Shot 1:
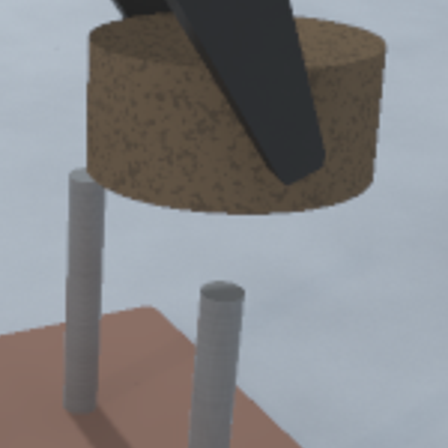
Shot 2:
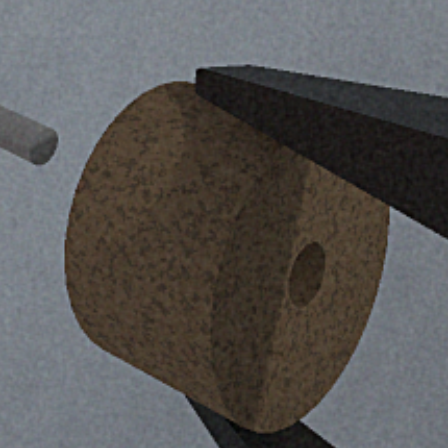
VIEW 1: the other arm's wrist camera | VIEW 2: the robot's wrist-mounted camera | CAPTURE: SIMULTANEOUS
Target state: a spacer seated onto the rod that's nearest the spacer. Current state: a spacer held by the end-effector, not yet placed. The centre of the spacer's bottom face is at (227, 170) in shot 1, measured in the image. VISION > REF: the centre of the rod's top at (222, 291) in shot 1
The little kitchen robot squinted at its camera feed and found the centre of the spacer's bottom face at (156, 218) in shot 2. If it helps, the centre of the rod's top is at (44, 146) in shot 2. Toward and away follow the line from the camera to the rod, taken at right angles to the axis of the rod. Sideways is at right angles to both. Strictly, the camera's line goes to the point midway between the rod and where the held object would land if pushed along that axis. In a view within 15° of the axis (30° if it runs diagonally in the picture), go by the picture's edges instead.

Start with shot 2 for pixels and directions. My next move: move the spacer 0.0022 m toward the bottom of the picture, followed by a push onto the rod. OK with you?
No. That move goes the wrong way. Swing the spacer's back end 6.0° toward the bottom of the picture and 2.6° away from the viewer, pivoting on its leading end. Move the spacer 0.0022 m toward the top of the picture. Then push it straight on.
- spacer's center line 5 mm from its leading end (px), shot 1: (229, 135)
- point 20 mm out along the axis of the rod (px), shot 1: (233, 163)
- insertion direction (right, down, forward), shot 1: [-0.01, 0.88, 0.48]
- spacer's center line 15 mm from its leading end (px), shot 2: (277, 263)
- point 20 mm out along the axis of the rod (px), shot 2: (166, 205)
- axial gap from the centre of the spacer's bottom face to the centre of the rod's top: 0.0198 m
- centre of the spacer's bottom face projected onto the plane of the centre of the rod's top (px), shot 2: (36, 158)
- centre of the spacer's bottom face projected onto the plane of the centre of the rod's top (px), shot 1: (216, 297)
